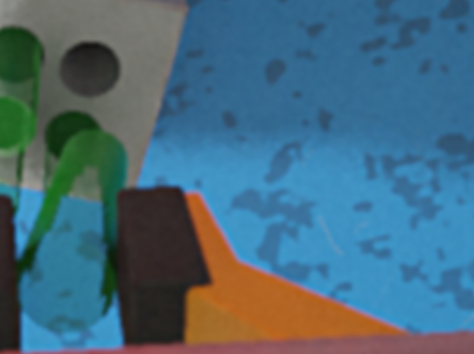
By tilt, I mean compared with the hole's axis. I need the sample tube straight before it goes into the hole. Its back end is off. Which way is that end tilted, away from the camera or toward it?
Toward the camera.
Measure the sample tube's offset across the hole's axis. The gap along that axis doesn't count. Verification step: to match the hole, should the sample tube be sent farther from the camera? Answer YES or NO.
NO
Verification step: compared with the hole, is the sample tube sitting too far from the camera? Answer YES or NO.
YES
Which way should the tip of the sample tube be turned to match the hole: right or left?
Left
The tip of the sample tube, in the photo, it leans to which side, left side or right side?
right
